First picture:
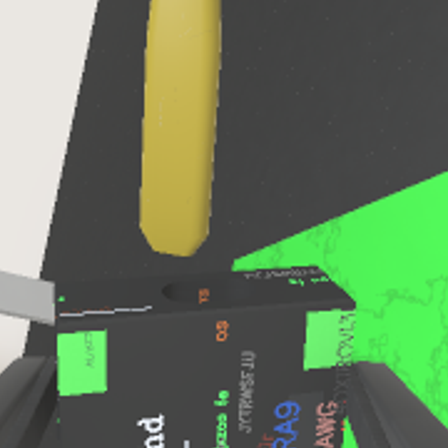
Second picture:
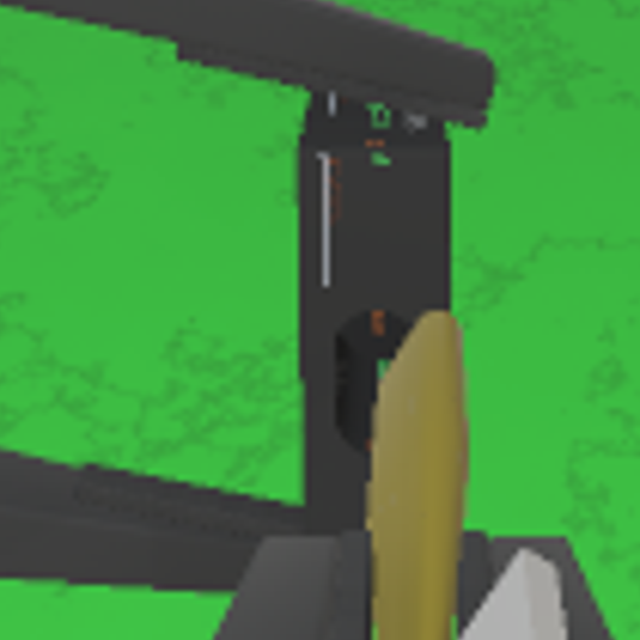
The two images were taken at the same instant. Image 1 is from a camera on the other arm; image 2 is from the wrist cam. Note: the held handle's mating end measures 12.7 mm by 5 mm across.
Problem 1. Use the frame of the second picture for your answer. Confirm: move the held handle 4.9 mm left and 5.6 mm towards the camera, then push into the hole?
Not yet. That move goes the wrong way. Roll the held handle 32° counterclockwise, as seen from its rear end. Shift the held handle 4.9 mm left and 5.6 mm away from the camera. Then guide it straight in.
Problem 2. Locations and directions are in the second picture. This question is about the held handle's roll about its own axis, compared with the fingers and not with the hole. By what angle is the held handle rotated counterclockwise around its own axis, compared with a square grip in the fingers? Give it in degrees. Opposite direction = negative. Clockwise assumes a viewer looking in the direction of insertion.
-32
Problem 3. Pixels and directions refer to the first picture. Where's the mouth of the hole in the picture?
(209,289)
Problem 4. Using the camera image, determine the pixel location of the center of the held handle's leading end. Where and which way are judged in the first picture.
(172,251)
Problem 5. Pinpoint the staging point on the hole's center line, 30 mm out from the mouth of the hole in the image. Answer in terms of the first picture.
(214,122)
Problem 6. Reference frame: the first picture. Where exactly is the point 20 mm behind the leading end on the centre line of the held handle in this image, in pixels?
(178,142)
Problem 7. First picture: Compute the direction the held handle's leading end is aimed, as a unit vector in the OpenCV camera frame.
[-0.07, 0.95, 0.30]
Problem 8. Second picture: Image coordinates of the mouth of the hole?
(376,383)
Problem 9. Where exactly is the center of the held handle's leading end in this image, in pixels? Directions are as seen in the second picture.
(419,350)
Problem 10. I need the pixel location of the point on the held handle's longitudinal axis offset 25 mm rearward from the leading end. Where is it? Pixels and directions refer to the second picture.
(418,440)
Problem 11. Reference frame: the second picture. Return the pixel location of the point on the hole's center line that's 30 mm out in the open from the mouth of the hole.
(376,488)
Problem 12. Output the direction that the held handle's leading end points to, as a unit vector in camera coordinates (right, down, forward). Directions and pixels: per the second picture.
[0.00, -0.20, 0.98]
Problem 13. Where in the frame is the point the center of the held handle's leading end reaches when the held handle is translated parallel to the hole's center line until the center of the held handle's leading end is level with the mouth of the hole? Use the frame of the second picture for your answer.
(418,333)
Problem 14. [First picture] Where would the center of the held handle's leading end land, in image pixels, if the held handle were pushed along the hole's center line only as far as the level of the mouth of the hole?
(172,281)
